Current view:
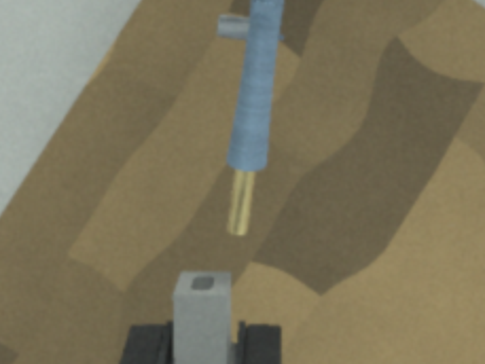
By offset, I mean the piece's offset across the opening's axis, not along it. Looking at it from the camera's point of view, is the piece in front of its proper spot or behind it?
front
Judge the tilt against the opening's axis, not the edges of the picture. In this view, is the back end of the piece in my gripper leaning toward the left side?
No
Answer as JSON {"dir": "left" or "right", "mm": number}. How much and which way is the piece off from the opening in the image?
{"dir": "right", "mm": 6}
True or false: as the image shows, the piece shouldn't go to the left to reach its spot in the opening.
False
